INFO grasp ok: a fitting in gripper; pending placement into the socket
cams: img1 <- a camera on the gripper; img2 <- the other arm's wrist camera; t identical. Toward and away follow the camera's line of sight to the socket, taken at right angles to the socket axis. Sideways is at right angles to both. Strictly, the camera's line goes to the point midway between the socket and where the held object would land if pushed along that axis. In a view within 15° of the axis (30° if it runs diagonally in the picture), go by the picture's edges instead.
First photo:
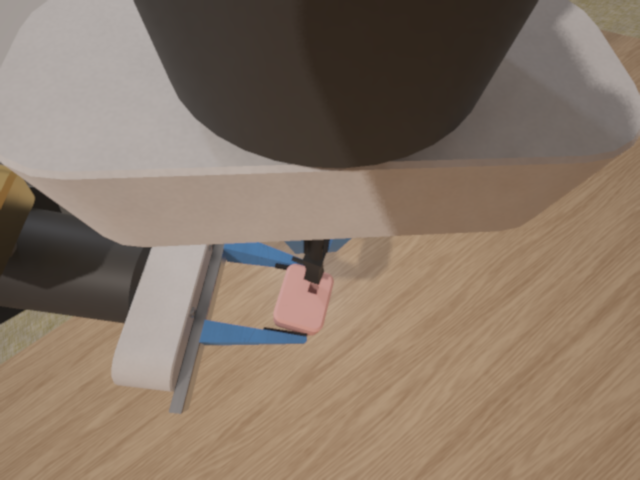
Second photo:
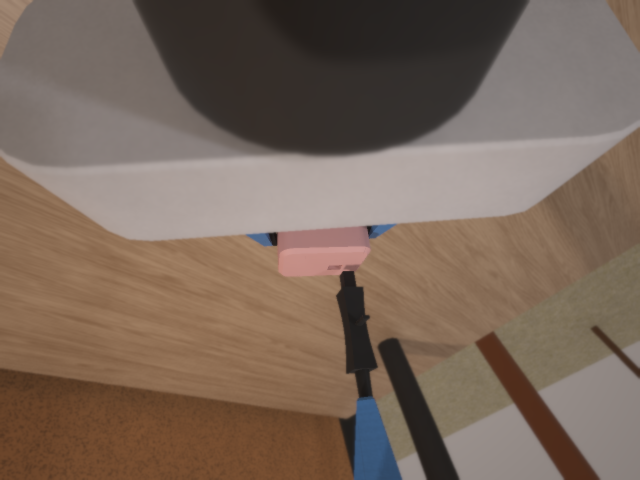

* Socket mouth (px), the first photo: (313, 288)
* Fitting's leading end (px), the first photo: (313, 279)
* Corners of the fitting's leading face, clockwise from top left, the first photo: (311, 274), (319, 277), (316, 284), (308, 281)
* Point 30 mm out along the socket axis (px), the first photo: (321, 272)
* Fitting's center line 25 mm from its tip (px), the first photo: (314, 263)
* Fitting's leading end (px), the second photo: (346, 273)
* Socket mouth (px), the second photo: (334, 267)
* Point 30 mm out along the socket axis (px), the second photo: (344, 350)
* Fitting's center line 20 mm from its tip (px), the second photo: (354, 326)
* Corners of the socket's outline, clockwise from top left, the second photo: (329, 265), (342, 265), (339, 269), (327, 270)
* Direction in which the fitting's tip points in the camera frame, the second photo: [-0.10, -0.85, 0.51]
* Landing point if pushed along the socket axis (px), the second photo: (345, 266)
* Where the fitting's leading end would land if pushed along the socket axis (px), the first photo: (312, 280)
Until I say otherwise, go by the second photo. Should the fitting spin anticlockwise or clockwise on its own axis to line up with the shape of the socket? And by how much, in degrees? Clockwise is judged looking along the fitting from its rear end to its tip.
Can't tell exactly from this view: somewhere between 3° anticlockwise and 31° anticlockwise. I'd look again from closer, or from another side.
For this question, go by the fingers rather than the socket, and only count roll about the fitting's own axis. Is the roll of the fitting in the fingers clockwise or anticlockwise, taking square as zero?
Clockwise
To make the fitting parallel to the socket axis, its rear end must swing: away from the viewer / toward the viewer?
Away
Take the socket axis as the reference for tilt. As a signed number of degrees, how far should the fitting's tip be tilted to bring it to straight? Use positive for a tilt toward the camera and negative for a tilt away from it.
+6°
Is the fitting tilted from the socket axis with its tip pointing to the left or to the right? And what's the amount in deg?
1° left
